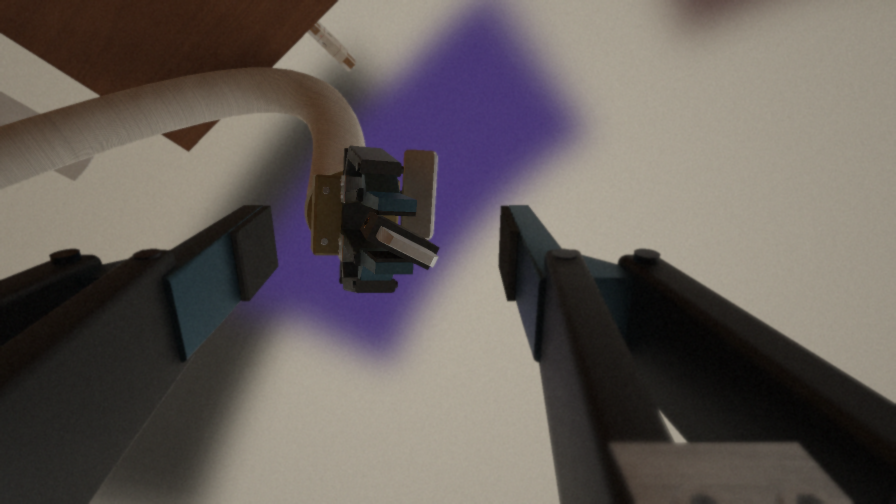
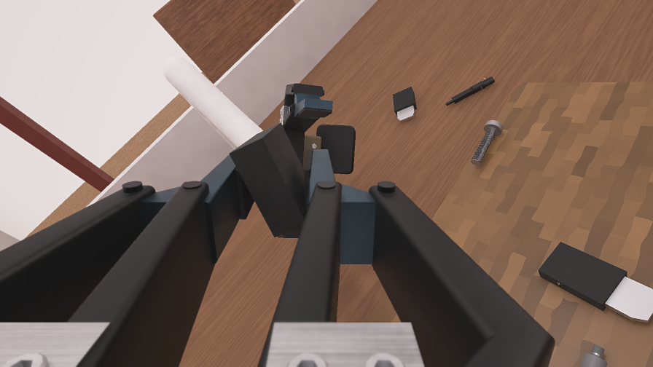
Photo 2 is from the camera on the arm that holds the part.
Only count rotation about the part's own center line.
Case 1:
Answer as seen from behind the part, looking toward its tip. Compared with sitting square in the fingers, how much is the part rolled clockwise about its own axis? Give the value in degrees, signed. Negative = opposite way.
-25
